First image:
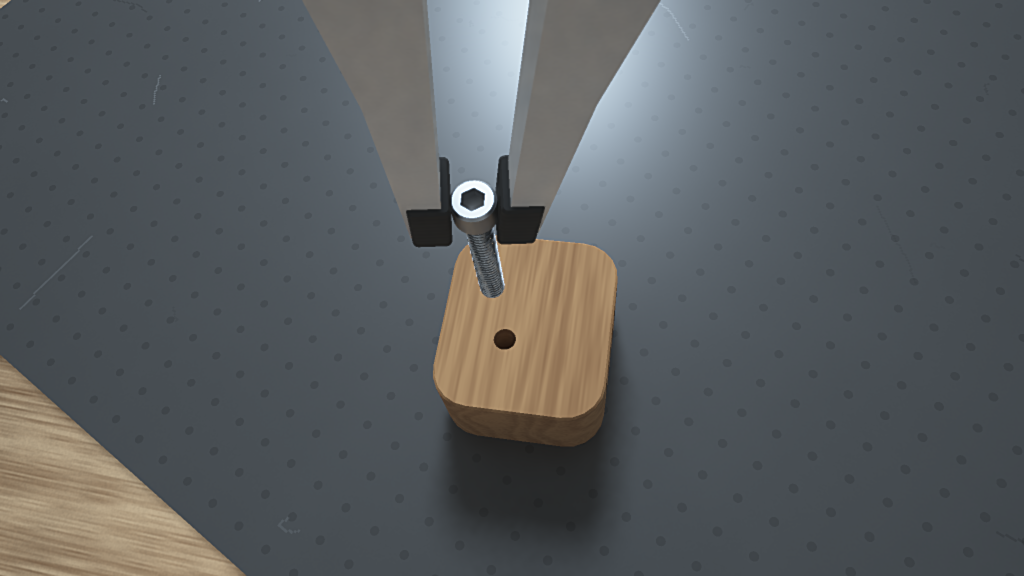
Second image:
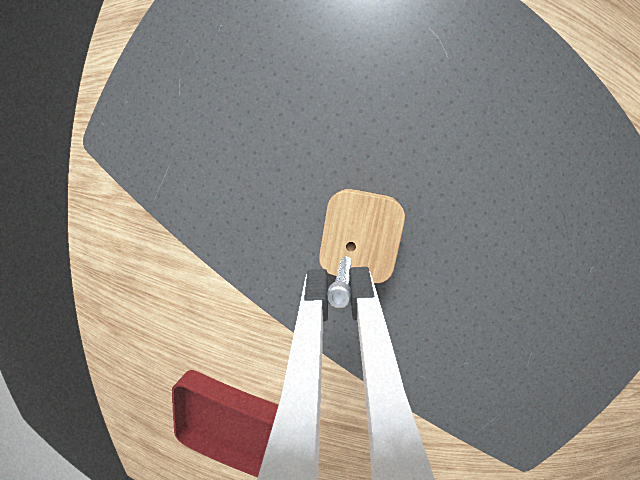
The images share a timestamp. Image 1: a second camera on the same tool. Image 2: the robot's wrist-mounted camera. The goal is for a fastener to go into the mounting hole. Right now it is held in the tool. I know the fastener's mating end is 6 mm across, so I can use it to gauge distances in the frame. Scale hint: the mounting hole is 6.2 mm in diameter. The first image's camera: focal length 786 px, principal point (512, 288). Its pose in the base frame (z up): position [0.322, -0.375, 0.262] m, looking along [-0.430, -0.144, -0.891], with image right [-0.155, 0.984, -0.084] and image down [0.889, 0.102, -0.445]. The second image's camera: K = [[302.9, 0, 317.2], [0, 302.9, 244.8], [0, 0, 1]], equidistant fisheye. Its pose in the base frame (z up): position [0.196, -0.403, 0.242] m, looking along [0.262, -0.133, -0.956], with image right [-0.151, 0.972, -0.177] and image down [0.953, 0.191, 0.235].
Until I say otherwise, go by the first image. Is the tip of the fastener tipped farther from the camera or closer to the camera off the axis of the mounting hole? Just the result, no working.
Farther

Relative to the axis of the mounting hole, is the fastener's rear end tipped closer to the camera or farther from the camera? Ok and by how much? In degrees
3° closer

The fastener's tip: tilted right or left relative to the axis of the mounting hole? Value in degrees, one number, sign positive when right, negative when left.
0
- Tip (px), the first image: (492, 287)
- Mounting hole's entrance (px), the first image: (504, 339)
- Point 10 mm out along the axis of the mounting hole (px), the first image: (501, 324)
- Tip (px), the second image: (346, 261)
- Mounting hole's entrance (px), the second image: (350, 246)
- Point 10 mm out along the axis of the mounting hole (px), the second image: (349, 250)
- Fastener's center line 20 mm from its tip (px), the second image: (343, 276)
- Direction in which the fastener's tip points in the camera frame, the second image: [0.16, -0.28, 0.95]
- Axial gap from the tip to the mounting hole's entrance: 32.0 mm
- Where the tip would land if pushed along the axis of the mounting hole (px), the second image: (350, 246)
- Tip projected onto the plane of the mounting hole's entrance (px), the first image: (504, 339)

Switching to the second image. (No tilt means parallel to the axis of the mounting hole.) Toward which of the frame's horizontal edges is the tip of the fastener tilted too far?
Toward the top edge

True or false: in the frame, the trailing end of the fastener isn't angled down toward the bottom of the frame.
False
